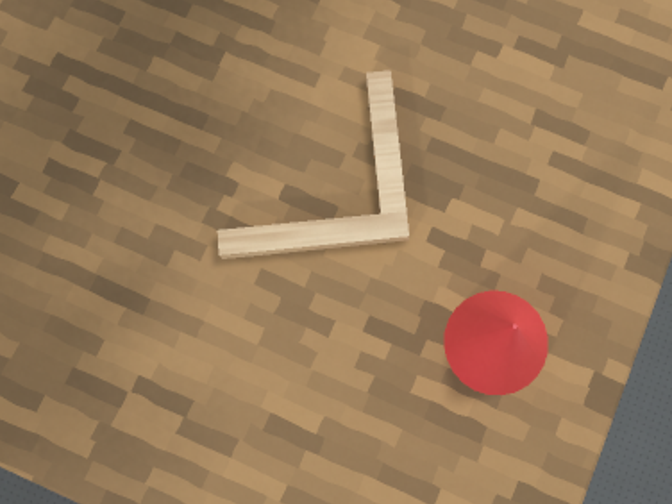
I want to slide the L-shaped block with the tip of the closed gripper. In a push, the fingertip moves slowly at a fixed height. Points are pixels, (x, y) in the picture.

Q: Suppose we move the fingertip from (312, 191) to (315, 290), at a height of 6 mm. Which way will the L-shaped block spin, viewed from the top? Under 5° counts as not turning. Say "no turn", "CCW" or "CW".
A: CCW

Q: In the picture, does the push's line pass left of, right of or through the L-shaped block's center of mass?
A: Left of it

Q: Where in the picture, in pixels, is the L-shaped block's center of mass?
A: (346, 193)

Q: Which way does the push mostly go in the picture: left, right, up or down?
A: down
